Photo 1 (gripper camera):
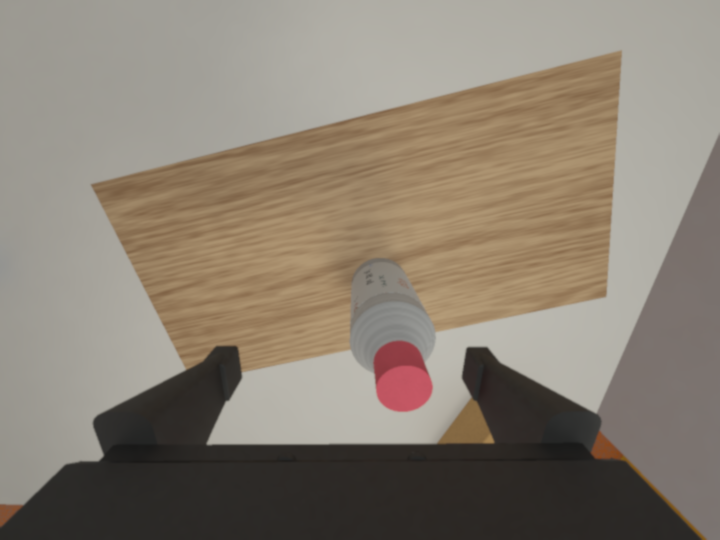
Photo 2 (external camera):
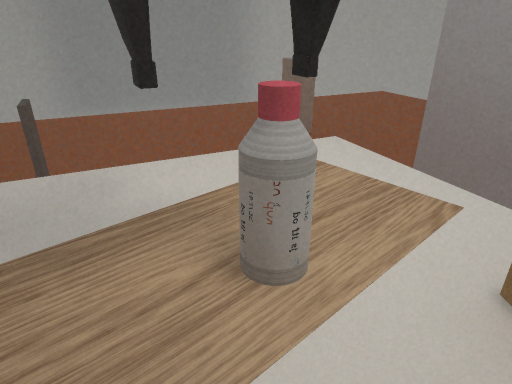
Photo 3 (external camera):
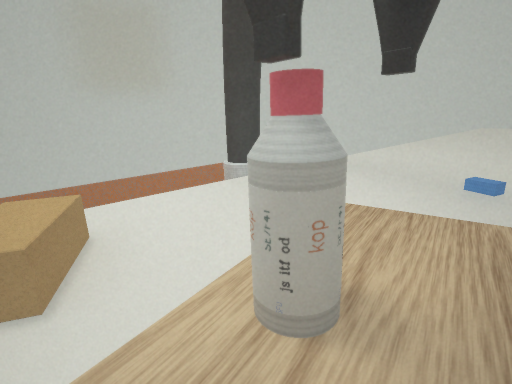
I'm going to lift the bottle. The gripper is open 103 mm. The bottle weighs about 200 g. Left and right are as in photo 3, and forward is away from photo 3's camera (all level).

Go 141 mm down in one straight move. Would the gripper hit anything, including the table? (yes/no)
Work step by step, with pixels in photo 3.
Path of the gripper's tip: (351, 68) to (340, 295)
Height above the table: 145 mm to 4 mm
After 45 mm, a finger hits the bottle at (273, 162).
Answer: yes
